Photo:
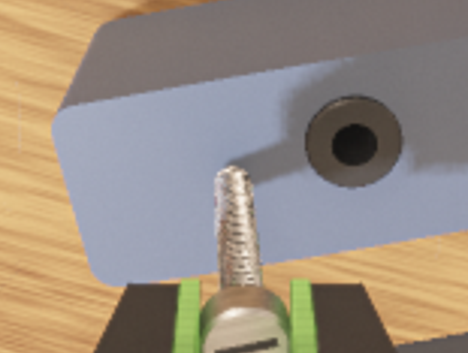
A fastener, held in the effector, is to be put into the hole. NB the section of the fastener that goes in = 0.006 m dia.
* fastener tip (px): (232, 182)
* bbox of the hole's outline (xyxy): [331, 123, 377, 166]
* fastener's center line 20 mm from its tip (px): (238, 248)
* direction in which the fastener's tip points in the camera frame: [-0.05, -0.40, 0.92]
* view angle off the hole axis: 25°
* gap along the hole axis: 0 mm
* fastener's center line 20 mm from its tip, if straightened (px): (231, 245)
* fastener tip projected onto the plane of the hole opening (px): (232, 181)
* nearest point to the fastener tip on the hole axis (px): (354, 146)

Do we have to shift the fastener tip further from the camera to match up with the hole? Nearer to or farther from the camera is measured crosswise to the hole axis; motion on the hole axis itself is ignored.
no

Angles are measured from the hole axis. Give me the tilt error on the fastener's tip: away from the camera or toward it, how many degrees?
Toward the camera, 2°

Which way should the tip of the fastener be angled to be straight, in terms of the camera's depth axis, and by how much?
Away from the camera, 2°

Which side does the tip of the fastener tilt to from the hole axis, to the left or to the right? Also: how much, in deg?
left, 3°

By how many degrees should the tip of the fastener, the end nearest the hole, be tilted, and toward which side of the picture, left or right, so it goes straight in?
3° to the right
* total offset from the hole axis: 20 mm
